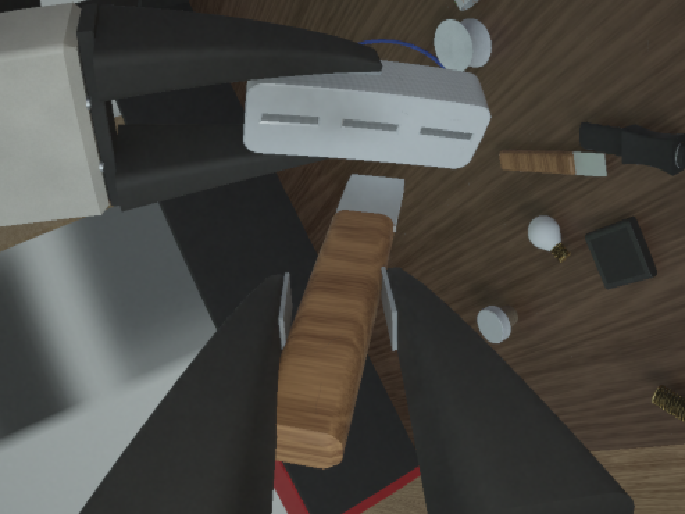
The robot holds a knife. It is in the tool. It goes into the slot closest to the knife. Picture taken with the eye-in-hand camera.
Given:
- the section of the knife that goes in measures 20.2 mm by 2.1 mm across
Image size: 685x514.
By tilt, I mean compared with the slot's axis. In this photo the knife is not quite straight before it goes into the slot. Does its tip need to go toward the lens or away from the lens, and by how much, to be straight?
Toward the lens, 21°

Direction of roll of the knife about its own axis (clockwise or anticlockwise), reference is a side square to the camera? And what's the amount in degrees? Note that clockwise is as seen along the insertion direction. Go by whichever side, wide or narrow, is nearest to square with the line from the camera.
12° anticlockwise

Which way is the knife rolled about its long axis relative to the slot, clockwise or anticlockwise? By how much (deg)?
11° anticlockwise

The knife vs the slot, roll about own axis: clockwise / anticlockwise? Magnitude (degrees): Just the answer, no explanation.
11° anticlockwise

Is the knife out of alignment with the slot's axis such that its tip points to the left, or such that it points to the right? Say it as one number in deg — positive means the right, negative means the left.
12

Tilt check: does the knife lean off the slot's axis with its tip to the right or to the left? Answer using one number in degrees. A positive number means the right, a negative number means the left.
12
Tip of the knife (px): [378, 177]
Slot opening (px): [370, 126]
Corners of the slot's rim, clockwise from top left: [344, 120], [398, 125], [396, 132], [342, 127]
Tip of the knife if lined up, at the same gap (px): [377, 177]
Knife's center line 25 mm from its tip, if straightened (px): [385, 232]
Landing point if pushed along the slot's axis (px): [371, 127]
